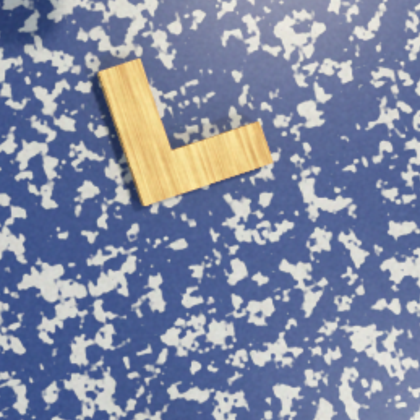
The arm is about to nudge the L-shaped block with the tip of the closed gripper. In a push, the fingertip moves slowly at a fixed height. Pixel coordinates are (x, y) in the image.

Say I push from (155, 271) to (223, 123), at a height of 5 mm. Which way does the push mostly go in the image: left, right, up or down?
up

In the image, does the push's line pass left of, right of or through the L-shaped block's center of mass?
Right of it

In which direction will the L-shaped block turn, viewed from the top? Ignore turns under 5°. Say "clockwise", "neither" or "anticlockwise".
anticlockwise
